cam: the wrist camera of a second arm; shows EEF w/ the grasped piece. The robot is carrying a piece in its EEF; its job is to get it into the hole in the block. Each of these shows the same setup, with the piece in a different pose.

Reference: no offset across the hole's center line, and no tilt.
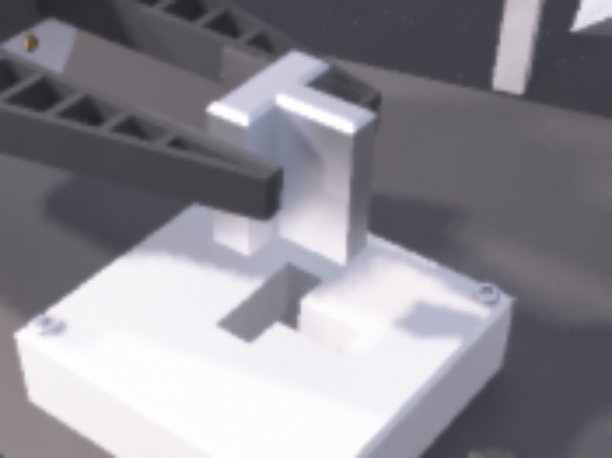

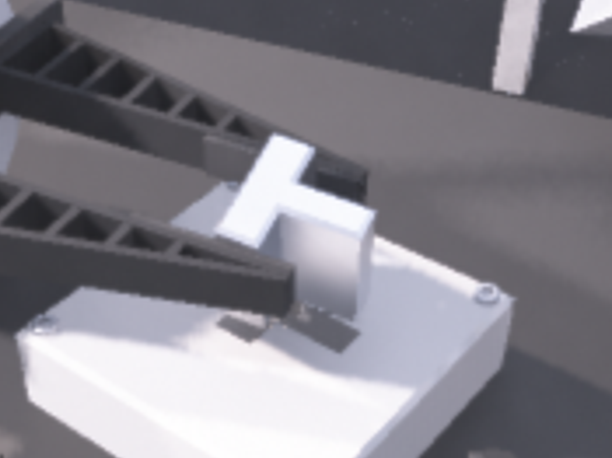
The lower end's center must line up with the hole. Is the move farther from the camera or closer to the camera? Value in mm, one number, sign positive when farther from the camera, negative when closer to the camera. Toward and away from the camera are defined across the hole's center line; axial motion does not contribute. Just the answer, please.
-2
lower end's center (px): (306, 290)

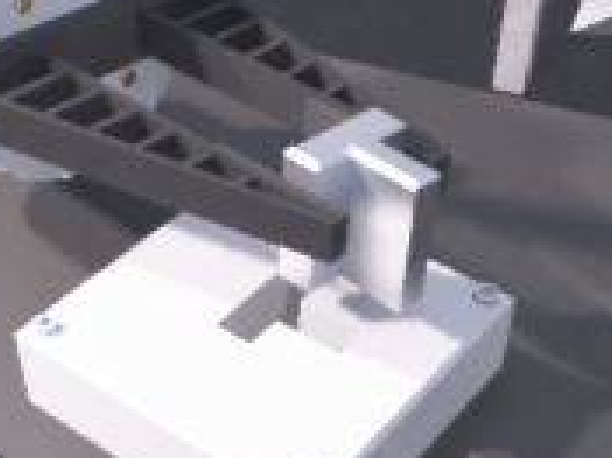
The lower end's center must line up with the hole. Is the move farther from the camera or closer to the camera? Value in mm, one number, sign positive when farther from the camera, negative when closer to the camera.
-6
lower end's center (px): (363, 280)

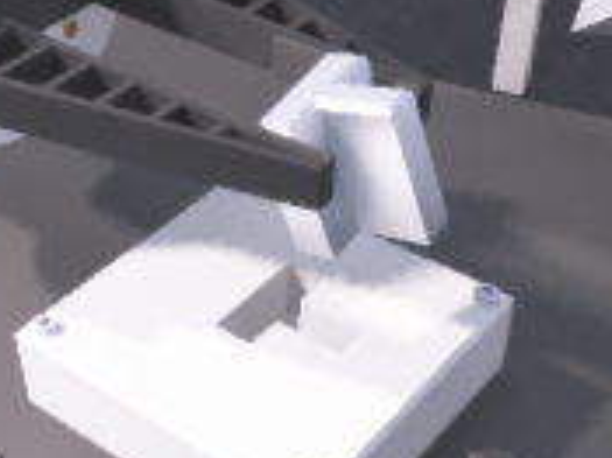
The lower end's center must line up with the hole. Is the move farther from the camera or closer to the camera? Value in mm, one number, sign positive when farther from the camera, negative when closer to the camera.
-5
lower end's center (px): (385, 226)

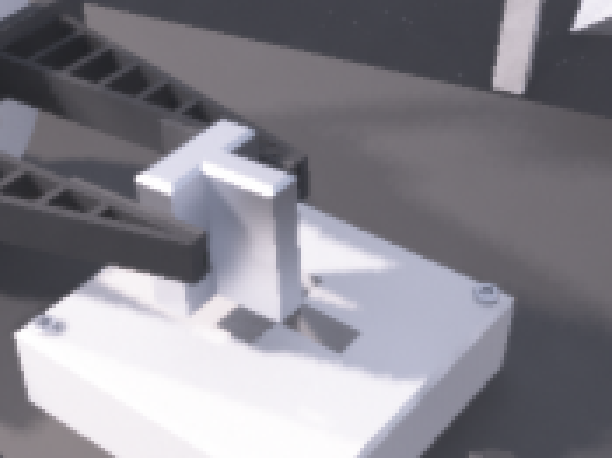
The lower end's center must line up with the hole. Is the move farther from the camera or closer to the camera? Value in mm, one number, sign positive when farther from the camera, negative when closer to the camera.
5
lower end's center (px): (242, 295)

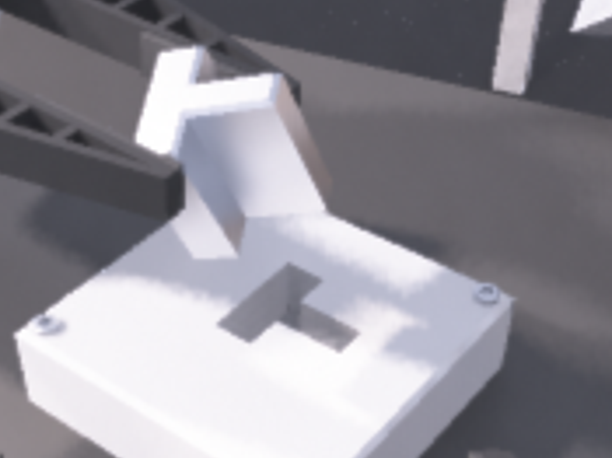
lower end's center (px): (268, 204)

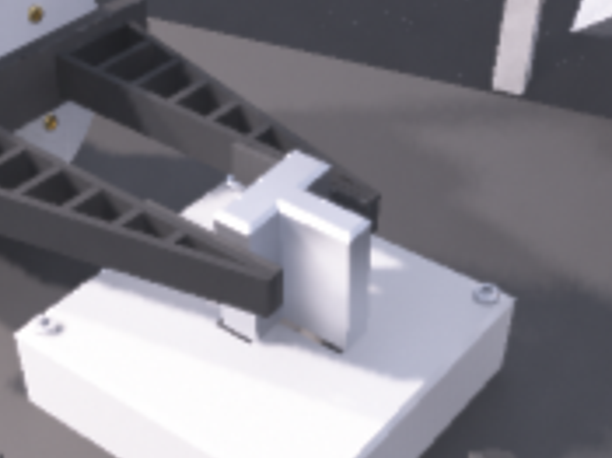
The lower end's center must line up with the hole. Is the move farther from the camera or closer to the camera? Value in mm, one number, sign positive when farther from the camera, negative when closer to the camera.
1
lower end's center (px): (308, 318)
